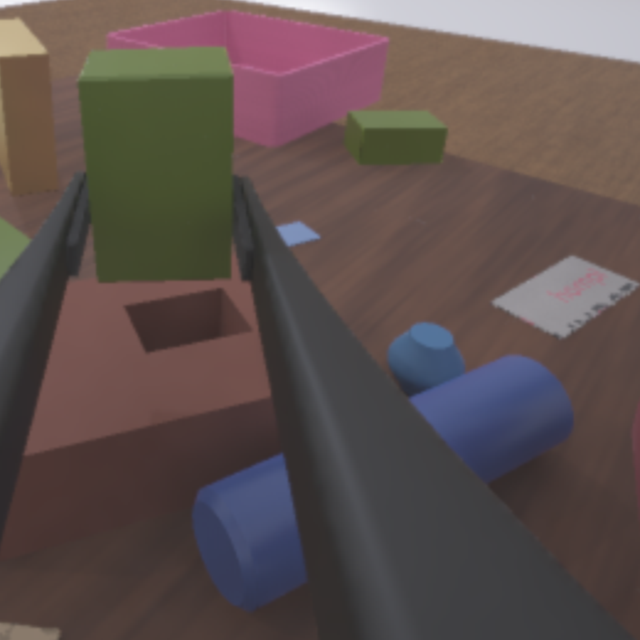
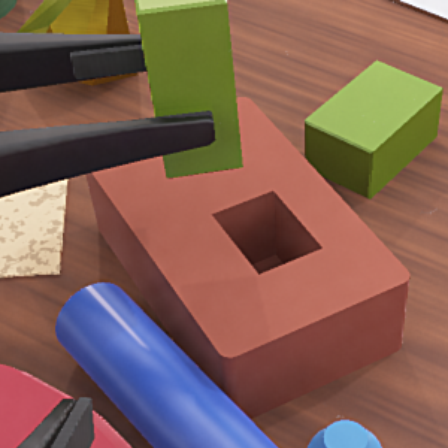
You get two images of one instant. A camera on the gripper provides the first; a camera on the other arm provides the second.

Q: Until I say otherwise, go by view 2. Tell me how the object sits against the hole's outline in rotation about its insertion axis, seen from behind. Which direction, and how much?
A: Clockwise, 19 degrees
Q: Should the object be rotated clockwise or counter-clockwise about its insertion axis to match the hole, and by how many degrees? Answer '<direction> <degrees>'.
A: counter-clockwise 19
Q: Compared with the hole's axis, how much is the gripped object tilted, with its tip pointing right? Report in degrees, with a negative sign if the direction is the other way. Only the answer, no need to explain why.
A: 1
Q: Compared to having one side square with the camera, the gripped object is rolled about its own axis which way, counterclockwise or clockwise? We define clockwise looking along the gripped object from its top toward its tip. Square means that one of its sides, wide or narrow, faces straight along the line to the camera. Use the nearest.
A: Counterclockwise
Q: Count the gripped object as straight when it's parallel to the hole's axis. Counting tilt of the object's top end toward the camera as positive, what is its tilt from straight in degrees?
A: -2°
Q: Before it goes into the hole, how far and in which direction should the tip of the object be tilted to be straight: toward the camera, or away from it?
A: 2° away from the camera
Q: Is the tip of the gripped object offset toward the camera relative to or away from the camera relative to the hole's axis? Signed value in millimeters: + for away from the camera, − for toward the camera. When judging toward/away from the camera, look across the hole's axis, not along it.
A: 4.3
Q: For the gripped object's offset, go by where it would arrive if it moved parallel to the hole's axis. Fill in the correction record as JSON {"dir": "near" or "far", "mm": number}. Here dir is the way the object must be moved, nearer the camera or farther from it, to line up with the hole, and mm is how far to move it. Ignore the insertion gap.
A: {"dir": "near", "mm": 4.3}
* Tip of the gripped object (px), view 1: (164, 257)
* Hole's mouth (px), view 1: (186, 318)
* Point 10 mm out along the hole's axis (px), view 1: (187, 286)
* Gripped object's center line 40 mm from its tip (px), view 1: (157, 86)
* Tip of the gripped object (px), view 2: (198, 143)
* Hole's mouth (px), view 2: (266, 231)
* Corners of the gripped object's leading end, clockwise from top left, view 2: (157, 119), (225, 110), (240, 168), (169, 178)
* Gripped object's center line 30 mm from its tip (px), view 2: (183, 37)
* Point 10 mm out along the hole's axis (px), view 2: (265, 204)
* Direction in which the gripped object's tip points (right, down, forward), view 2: [0.02, 0.61, 0.79]
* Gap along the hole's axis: 28.8 mm
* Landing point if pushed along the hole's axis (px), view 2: (207, 225)
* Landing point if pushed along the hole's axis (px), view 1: (163, 358)
